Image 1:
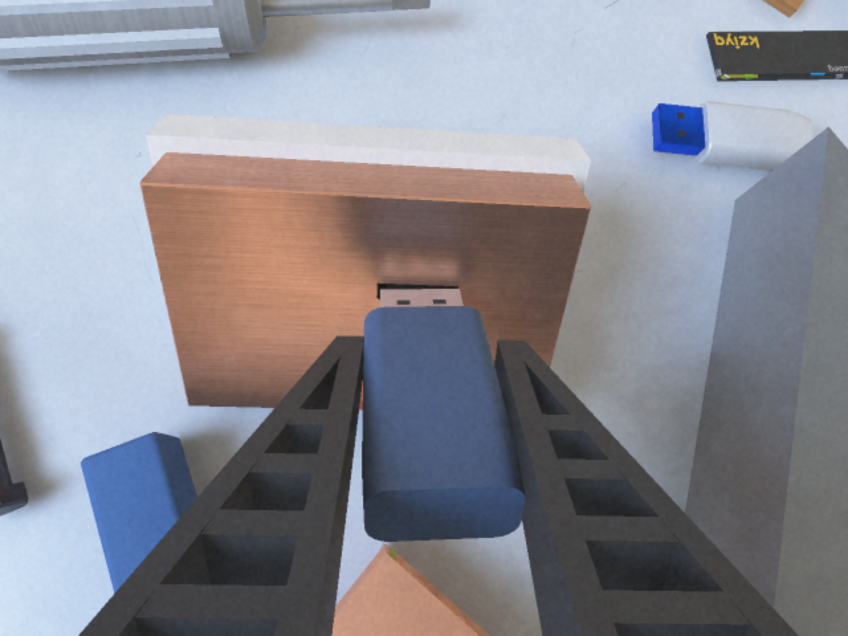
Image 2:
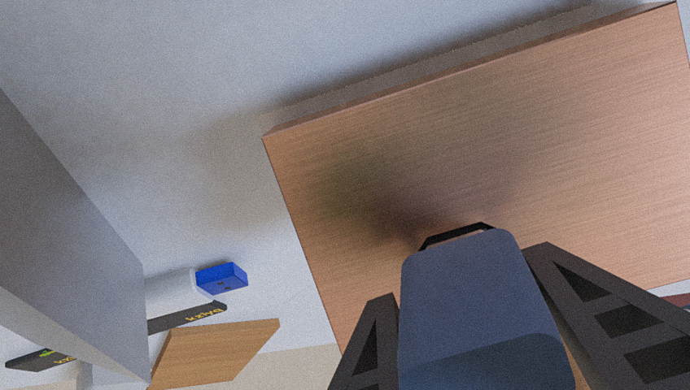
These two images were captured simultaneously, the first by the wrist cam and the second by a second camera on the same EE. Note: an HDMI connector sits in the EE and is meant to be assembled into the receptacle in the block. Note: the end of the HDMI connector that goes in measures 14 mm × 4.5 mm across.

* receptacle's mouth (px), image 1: (416, 296)
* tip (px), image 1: (419, 299)
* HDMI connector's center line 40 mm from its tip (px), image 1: (440, 480)
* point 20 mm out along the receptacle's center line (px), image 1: (420, 368)
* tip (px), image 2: (457, 248)
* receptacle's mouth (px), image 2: (457, 241)
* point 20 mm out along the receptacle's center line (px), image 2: (471, 284)
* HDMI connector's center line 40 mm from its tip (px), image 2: (481, 363)
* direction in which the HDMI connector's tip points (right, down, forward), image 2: [0.10, -0.26, 0.96]
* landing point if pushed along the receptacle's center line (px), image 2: (456, 245)
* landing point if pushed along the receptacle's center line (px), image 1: (419, 293)
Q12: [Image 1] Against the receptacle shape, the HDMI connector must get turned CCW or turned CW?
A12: CW
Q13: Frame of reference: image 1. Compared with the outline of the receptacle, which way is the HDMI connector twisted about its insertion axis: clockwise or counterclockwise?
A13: It's twisted counterclockwise.
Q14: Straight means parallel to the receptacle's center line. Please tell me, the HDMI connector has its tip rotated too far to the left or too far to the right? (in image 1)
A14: Too far to the left.
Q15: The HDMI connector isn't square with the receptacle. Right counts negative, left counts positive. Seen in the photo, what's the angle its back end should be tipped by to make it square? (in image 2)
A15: -1.9°
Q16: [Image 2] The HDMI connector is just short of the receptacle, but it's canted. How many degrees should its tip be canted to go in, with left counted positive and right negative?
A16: +1.9°
